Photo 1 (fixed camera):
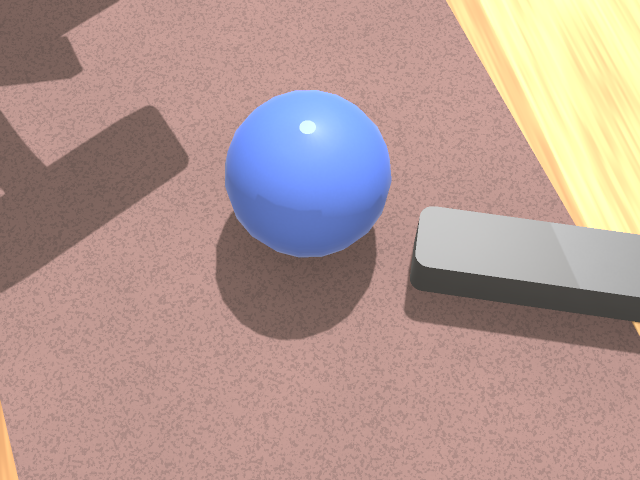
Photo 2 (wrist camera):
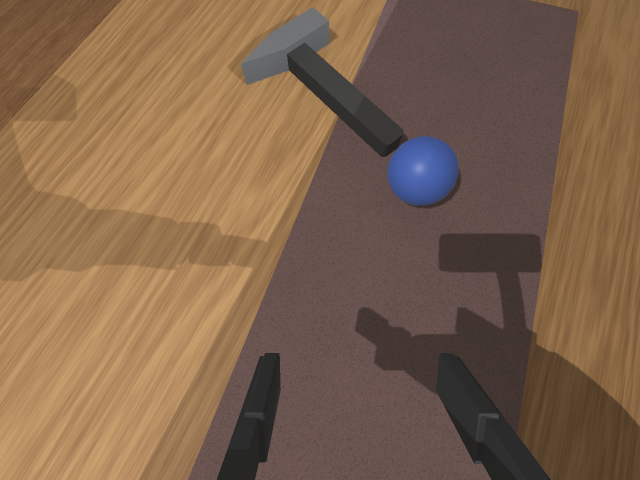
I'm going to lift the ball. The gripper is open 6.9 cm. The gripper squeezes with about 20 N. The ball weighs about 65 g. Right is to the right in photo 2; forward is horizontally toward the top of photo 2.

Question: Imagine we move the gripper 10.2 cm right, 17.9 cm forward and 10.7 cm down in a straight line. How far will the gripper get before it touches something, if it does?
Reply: About 18.5 cm
